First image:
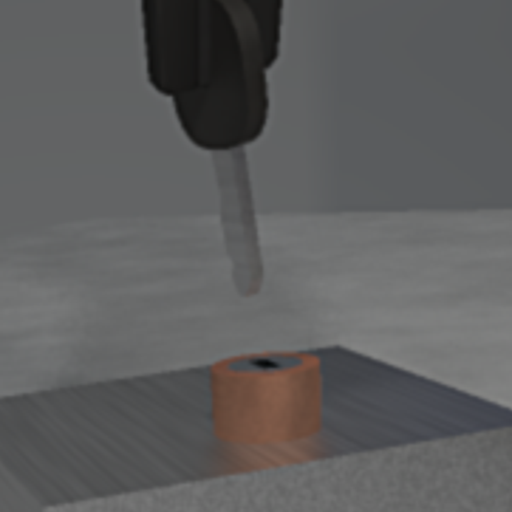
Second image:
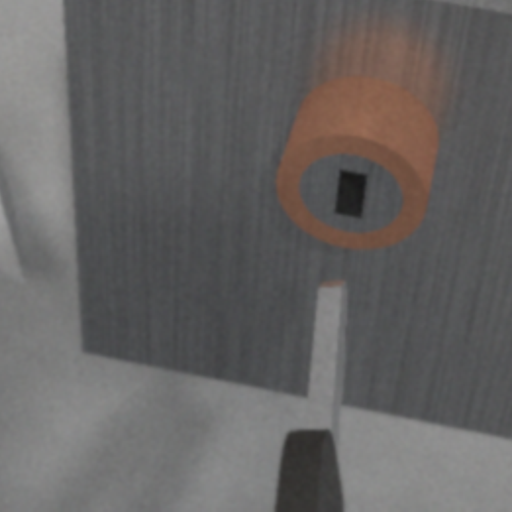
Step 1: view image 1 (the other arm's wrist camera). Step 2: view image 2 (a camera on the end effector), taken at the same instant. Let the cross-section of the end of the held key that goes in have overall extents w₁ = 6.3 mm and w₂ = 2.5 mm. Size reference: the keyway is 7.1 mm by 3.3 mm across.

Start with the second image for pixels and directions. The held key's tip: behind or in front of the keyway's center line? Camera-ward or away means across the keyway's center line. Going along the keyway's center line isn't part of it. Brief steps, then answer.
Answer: The second image: tip at (334, 286), keyway at (350, 194)
The first image: tip at (249, 294), keyway at (264, 364)
Let g be the gap along the axis, d the offset away from the second image's camera, and s the offset to the right in the second image
s ≈ 0.9 mm
In the second image it looks 10.3 mm out along the axis: 0.7 g + 0.72 d = 10.3
In the first image it looks 11.2 mm out along the axis: 0.98 g + 0.2 d - 0.06 s = 11.2
Solving: g = 10.7 mm, d = 3.9 mm
Answer: behind

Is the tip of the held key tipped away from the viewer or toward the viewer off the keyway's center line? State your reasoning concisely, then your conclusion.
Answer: If it were straight, the held key would be seen about 48° from end-on
It's seen about 47° from end-on
Its rear end leans 48 - 47 = 1° toward the viewer, so its tip points away from the viewer
Answer: away

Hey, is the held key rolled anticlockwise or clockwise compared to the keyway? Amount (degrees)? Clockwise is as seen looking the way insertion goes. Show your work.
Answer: Across its tip, its midline runs from (323, 287) to (346, 286)
Matched to the keyway, that would run from (323, 285) to (346, 288)
So it's rolled about 11° anticlockwise
Answer: anticlockwise, 11 degrees
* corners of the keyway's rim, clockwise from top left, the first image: (247, 361), (265, 359), (282, 366), (263, 369)
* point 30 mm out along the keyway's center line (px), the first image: (257, 170)
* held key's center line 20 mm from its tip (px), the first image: (229, 167)
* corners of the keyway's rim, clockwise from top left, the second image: (339, 169), (367, 174), (361, 218), (334, 213)
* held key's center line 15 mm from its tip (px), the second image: (325, 397)
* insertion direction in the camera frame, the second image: [0.15, -0.57, 0.81]
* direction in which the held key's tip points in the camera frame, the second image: [0.02, -0.58, 0.82]
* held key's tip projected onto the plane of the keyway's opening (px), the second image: (352, 219)
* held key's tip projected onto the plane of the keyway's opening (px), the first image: (252, 360)

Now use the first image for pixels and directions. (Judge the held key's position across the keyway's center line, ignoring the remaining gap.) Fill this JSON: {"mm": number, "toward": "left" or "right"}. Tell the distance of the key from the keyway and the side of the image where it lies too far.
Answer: {"mm": 2.0, "toward": "left"}
